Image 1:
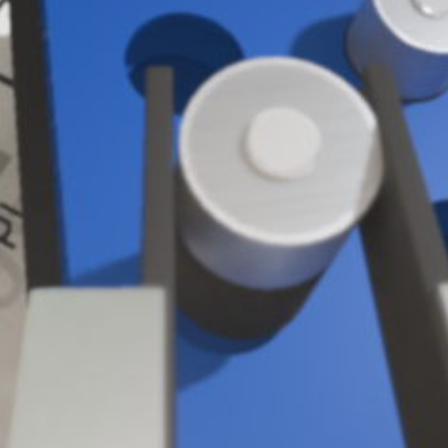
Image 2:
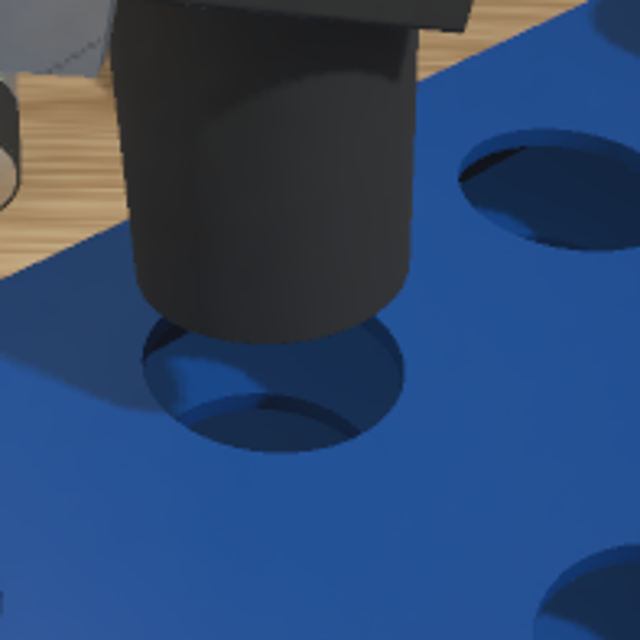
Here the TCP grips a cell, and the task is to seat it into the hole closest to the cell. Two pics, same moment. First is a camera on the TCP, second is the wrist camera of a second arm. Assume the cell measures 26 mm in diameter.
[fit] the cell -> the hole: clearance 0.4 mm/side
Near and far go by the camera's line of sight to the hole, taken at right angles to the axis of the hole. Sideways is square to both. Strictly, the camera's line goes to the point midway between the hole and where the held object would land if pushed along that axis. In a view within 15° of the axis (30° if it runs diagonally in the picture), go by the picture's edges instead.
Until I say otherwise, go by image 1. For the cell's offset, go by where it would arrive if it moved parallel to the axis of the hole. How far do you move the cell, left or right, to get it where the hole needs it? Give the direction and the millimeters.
0.7 mm left

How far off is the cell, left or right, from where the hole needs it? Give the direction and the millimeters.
0.7 mm right

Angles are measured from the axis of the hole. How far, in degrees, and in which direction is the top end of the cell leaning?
3.1° to the left

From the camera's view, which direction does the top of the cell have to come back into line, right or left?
Right

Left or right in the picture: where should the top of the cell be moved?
Right

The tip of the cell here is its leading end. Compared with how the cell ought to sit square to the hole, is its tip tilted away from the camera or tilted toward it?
Away from the camera

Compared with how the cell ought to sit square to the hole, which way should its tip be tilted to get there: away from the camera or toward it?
Toward it

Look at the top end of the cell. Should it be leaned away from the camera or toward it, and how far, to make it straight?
Away from the camera, 4.7 degrees

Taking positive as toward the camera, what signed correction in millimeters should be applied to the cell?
-0.9 mm

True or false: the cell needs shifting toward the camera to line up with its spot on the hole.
False

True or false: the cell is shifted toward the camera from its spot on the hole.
True
